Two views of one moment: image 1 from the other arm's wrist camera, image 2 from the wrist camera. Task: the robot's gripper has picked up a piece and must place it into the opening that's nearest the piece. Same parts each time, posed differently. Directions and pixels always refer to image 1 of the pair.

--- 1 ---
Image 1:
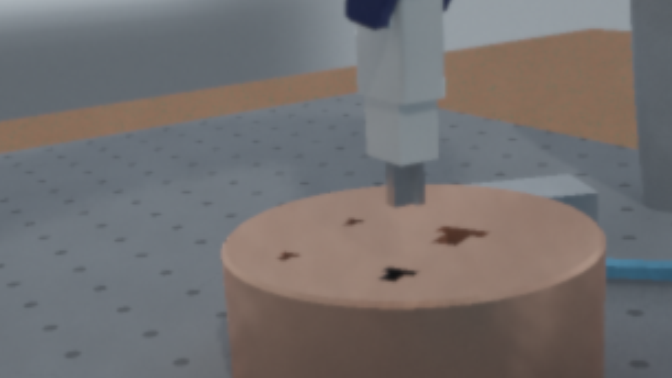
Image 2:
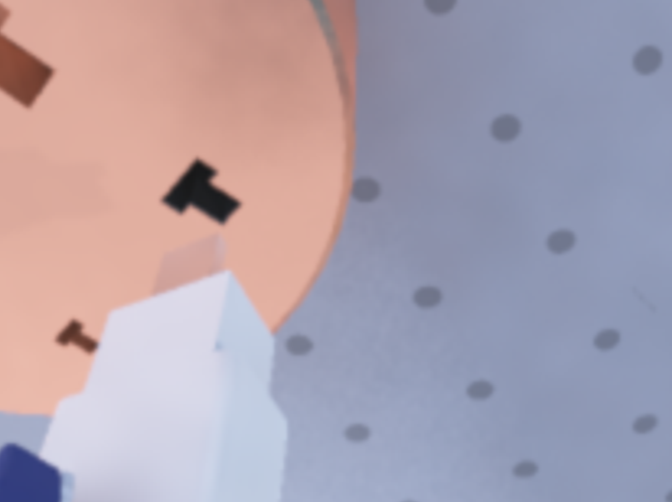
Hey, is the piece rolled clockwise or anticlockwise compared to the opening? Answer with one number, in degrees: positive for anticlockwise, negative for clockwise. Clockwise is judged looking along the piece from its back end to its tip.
-27
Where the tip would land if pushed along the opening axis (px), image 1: (406, 277)
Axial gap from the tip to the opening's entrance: 17.0 mm

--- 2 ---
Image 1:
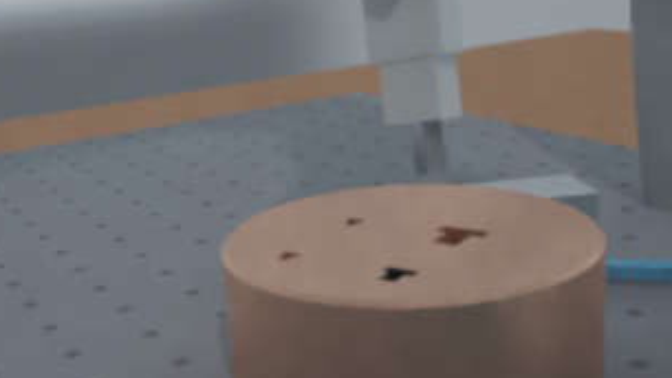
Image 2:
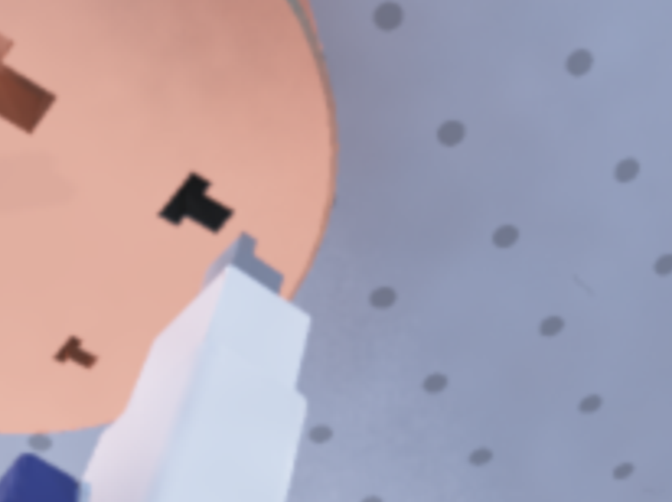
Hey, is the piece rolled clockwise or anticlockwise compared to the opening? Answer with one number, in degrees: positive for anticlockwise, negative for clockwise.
0
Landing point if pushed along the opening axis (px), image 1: (433, 281)
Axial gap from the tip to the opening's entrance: 24.7 mm

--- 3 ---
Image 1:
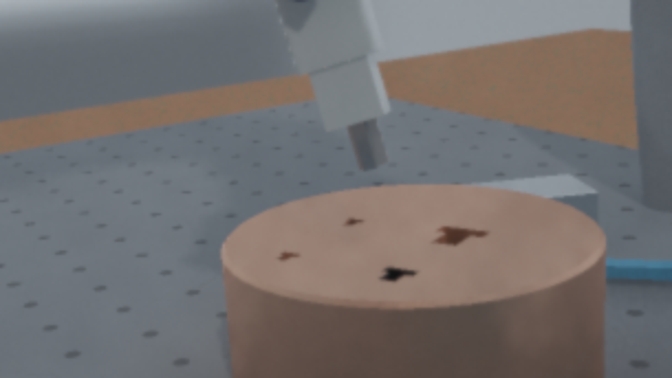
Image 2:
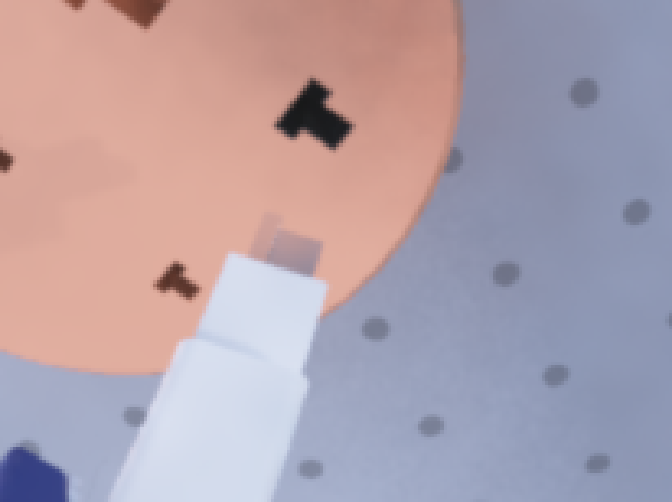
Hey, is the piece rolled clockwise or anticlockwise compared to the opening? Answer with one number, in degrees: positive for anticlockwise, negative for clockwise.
22
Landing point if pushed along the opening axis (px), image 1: (378, 273)
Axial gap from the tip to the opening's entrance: 24.5 mm
